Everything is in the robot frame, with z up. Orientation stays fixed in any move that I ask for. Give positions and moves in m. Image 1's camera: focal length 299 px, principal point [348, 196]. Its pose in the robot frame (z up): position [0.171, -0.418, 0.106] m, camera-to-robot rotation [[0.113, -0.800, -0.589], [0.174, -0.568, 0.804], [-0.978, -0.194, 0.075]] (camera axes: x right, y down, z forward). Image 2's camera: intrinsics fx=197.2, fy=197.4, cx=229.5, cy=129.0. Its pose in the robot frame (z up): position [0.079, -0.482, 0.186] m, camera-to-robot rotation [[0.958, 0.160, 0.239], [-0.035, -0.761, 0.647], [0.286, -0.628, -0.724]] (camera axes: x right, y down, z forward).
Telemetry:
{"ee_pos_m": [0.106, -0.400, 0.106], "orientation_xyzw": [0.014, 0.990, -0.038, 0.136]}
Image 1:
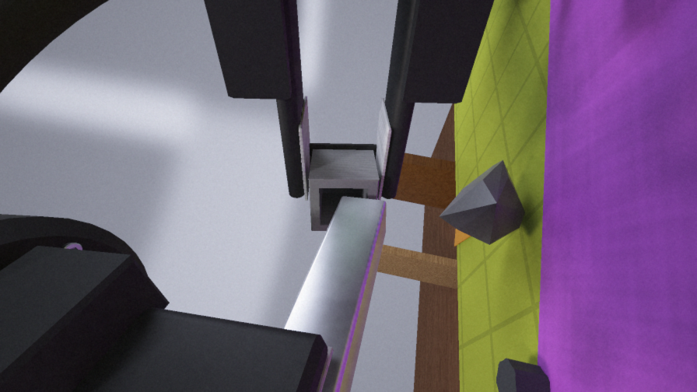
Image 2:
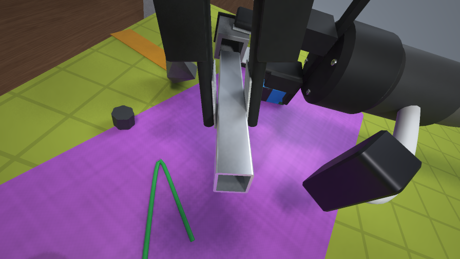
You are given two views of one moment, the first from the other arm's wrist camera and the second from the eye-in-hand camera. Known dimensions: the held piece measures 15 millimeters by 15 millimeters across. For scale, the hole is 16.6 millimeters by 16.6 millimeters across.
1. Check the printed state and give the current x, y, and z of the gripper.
[0.106, -0.400, 0.106]
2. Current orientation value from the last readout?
[0.014, 0.990, -0.038, 0.136]
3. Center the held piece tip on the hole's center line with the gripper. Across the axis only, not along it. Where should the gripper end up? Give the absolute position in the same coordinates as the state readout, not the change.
[0.105, -0.401, 0.113]
